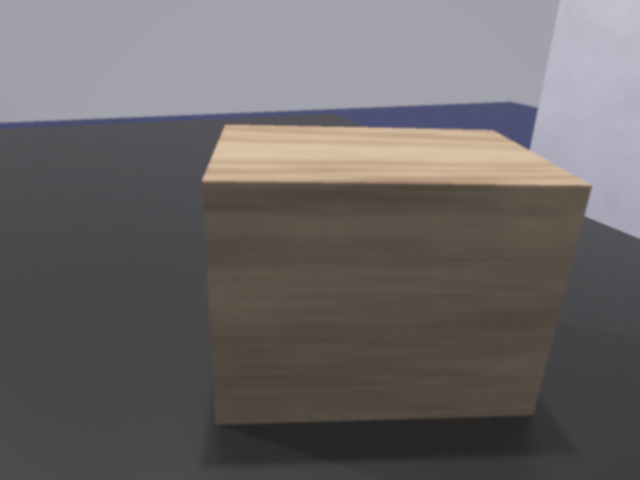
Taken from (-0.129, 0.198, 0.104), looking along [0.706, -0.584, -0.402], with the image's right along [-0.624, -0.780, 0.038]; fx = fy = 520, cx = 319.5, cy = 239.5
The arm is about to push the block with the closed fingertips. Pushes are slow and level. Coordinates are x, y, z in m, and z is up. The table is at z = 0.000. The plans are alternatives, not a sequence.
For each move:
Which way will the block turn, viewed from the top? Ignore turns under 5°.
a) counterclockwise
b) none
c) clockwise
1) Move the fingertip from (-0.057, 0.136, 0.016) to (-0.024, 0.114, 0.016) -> c
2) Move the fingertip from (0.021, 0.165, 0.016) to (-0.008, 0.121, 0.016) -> b
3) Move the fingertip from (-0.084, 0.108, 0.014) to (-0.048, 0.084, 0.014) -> a
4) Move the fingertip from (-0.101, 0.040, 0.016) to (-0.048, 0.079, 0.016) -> b
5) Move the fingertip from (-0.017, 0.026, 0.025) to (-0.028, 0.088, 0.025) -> c
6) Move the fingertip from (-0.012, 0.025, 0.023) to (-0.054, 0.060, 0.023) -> c
